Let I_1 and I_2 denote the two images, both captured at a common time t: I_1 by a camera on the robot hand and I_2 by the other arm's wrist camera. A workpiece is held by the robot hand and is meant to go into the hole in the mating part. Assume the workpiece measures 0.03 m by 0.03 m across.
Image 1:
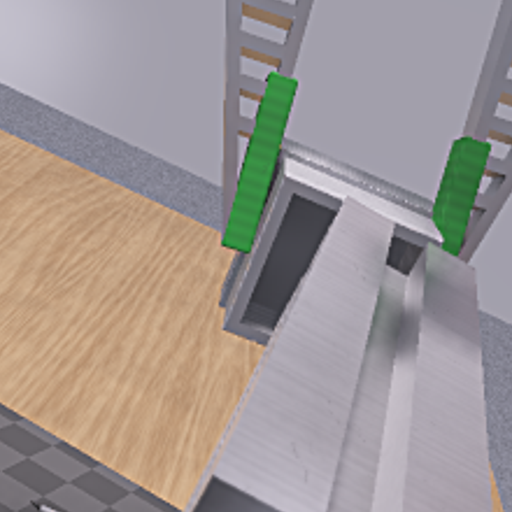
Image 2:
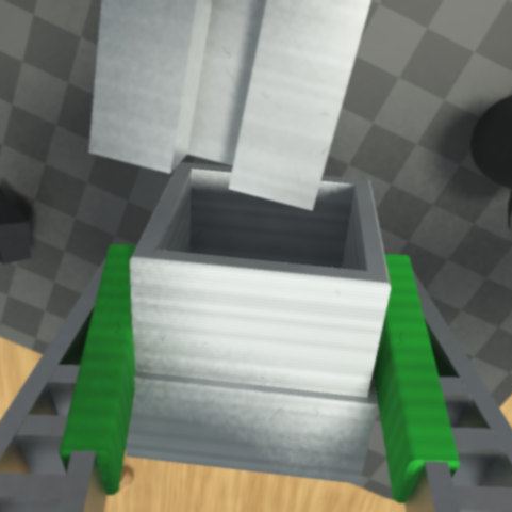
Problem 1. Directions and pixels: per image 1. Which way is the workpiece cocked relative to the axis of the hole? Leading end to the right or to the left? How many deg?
Right, 8°
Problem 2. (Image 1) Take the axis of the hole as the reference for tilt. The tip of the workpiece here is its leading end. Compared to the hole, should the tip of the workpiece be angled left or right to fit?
Left.
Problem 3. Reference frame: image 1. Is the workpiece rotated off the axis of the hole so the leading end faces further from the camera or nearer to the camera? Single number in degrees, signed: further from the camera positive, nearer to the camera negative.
+3
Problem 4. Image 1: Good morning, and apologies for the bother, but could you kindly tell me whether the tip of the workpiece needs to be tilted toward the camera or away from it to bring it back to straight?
Toward
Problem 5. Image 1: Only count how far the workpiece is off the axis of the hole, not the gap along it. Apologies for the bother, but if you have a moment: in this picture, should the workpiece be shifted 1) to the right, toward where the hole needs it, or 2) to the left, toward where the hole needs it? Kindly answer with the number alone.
2
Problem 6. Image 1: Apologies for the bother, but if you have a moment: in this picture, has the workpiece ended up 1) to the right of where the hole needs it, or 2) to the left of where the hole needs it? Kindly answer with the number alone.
1
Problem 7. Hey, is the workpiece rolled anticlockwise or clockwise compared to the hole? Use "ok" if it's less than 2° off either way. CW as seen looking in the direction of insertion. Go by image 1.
Clockwise
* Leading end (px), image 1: [375, 294]
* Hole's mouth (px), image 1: [331, 286]
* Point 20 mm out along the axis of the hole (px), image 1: [335, 313]
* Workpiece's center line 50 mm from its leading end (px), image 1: [356, 372]
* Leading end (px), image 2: [223, 146]
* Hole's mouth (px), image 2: [267, 212]
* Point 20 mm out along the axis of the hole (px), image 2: [278, 93]
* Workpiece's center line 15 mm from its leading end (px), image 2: [243, 44]
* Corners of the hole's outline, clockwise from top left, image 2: [191, 168], [355, 184], [367, 271], [155, 249]
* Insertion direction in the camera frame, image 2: [-0.06, 0.86, 0.51]
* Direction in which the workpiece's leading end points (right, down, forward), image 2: [-0.20, 0.86, 0.48]
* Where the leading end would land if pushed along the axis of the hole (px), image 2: [220, 222]
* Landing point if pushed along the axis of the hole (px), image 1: [371, 278]
